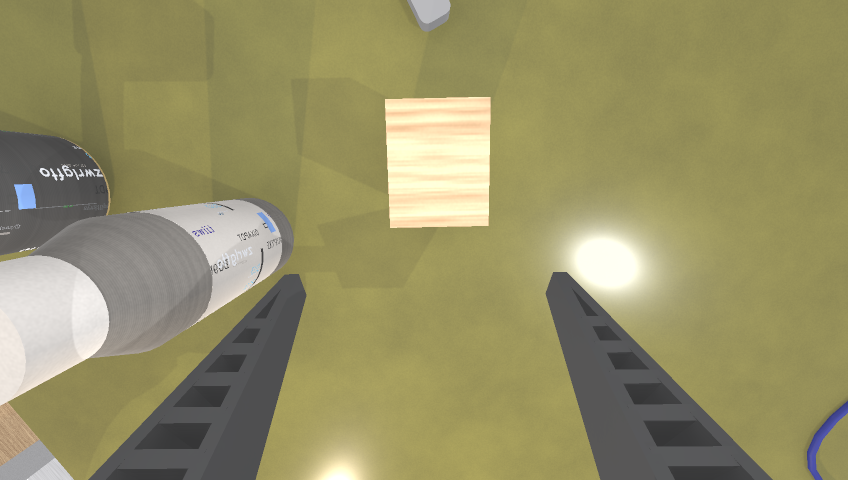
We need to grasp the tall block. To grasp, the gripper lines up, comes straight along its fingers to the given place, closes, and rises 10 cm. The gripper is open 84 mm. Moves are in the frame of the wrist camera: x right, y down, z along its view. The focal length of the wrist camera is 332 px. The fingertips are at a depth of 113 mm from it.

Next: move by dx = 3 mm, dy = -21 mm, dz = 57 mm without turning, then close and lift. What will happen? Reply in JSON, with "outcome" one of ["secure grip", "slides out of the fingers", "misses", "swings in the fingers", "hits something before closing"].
{"outcome": "misses"}

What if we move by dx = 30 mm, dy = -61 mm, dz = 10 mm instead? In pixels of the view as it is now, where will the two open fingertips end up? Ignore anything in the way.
(392, 117) and (619, 115)

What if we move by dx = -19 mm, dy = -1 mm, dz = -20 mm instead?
(209, 291) and (507, 289)

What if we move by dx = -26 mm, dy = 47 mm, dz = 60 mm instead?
(294, 360) and (455, 359)

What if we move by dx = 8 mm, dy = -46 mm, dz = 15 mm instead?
(339, 160) and (555, 159)

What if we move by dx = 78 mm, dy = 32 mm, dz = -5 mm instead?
(535, 384) and (795, 383)

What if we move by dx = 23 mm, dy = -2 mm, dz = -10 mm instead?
(366, 283) and (637, 281)

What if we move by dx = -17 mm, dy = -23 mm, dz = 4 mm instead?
(259, 218) and (497, 216)
